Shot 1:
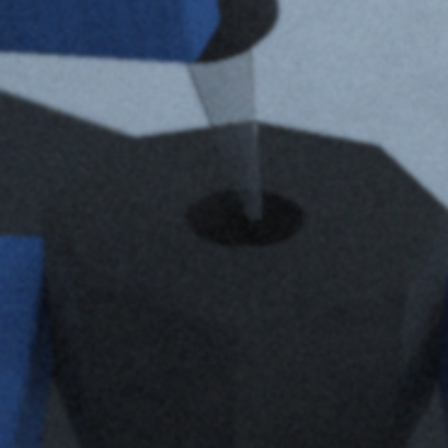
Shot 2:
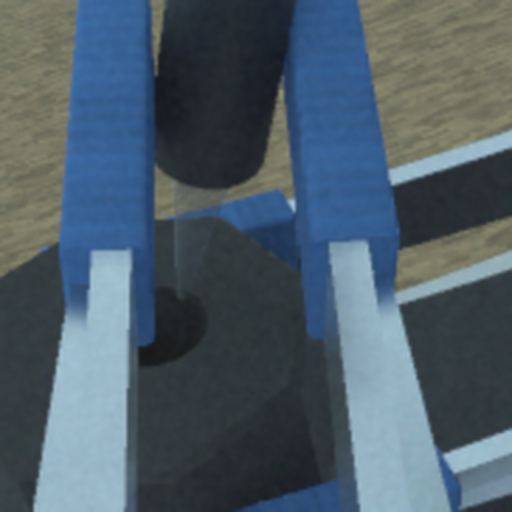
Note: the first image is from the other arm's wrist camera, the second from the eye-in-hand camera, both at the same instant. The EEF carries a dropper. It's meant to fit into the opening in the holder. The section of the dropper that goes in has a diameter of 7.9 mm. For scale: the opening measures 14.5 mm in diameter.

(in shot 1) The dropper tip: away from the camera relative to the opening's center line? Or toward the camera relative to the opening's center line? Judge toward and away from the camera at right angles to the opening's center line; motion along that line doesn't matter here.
toward
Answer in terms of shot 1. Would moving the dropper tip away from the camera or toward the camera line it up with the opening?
away
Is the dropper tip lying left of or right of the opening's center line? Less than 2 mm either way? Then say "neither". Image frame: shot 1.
neither
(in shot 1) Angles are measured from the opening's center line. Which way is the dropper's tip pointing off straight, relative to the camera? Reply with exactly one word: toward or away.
away
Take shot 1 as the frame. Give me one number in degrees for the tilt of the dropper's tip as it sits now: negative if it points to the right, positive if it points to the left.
-10°
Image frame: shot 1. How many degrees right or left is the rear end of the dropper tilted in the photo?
10° left.
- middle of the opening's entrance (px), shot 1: (245, 217)
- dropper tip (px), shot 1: (254, 215)
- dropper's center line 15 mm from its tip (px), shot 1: (232, 116)
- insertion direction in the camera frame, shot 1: [-0.01, 0.94, 0.35]
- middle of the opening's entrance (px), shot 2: (154, 326)
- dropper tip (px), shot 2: (181, 295)
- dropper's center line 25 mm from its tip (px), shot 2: (203, 164)
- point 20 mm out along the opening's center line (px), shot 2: (120, 217)
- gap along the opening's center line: 0.003 m
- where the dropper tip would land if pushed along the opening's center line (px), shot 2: (185, 309)
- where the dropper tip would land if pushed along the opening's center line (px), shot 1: (253, 236)
